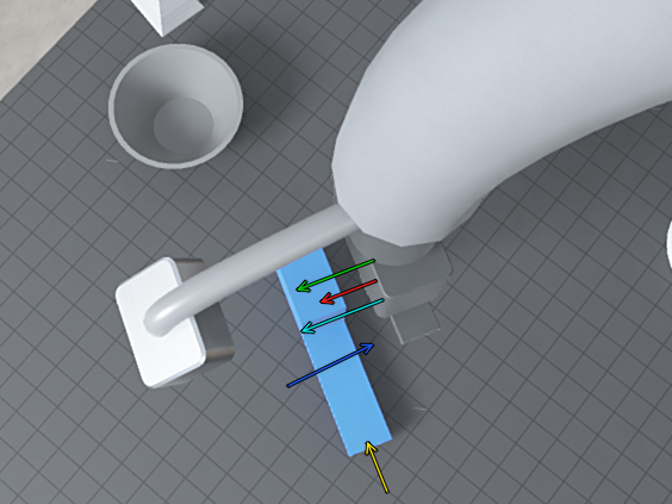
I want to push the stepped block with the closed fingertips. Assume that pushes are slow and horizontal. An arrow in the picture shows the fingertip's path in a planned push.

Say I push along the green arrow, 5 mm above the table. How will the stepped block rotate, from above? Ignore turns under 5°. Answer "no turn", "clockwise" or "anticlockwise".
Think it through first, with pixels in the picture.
The push goes from (373, 260) to (298, 289).
In the picture, it goes mostly left.
The center of mass is at (318, 313). Projected to the push's height, it's at (318, 318).
The push's line passes above the center of mass.
Pushing left, above the center of mass, turns it counterclockwise.
Answer: anticlockwise
